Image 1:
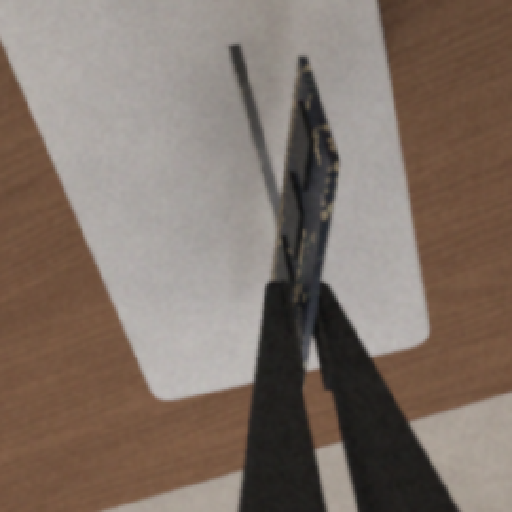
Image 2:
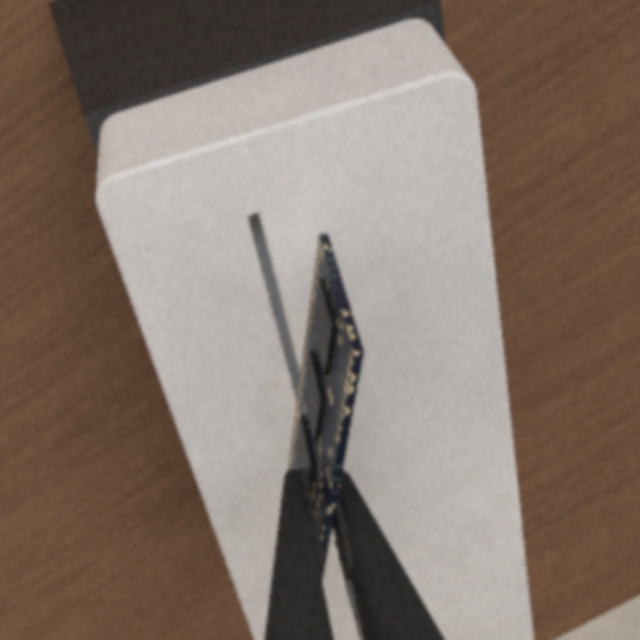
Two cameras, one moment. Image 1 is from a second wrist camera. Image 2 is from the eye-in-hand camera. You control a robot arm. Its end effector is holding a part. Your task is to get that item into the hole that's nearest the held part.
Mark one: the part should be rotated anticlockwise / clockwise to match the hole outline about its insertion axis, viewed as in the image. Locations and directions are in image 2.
anticlockwise

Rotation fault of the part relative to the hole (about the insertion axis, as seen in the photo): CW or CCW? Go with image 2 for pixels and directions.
CW

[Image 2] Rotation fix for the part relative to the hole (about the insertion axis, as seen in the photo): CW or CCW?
CCW

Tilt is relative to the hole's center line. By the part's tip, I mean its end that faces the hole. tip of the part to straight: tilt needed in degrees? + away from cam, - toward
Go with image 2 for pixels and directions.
+2°
